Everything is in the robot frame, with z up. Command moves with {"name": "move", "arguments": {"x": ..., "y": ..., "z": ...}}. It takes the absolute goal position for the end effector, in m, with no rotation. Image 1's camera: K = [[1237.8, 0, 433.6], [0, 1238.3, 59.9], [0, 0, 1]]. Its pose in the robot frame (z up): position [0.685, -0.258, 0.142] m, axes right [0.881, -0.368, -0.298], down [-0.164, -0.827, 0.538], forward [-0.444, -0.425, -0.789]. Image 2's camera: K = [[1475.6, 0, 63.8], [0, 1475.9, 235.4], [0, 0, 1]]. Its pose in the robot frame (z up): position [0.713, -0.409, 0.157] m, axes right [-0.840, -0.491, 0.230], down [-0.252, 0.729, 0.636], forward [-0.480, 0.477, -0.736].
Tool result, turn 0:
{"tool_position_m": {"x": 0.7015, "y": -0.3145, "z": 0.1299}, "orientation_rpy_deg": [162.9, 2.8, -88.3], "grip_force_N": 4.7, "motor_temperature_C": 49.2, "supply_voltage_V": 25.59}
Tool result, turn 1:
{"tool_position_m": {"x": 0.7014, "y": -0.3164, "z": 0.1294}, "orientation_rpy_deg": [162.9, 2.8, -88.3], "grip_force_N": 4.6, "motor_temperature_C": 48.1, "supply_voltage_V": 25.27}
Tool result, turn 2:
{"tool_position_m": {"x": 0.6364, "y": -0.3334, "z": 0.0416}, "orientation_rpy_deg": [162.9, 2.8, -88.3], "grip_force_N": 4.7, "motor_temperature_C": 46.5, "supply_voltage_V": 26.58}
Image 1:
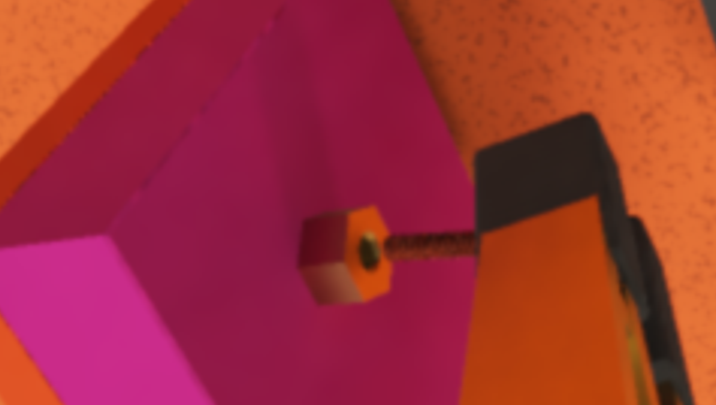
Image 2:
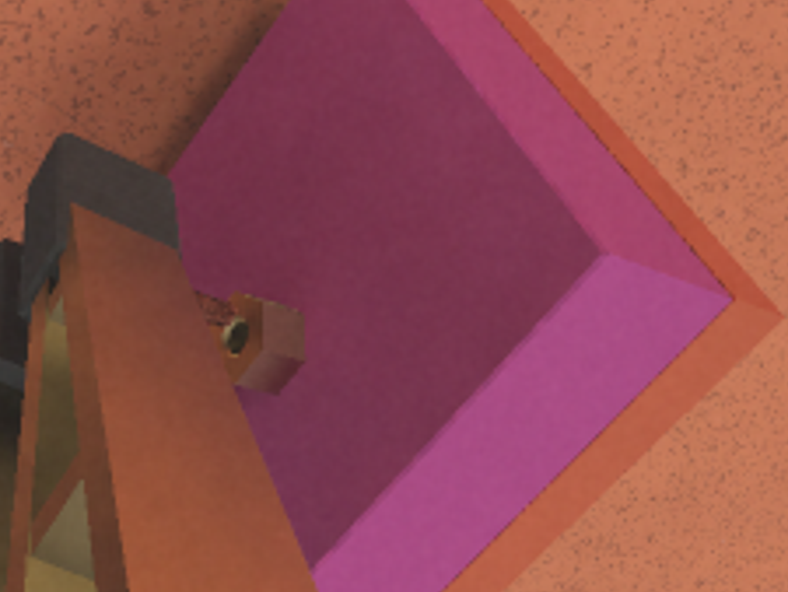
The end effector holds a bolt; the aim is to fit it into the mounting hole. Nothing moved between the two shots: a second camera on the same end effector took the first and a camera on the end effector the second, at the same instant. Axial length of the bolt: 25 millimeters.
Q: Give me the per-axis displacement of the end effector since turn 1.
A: {"x": -0.0650, "y": -0.0170, "z": -0.0878}
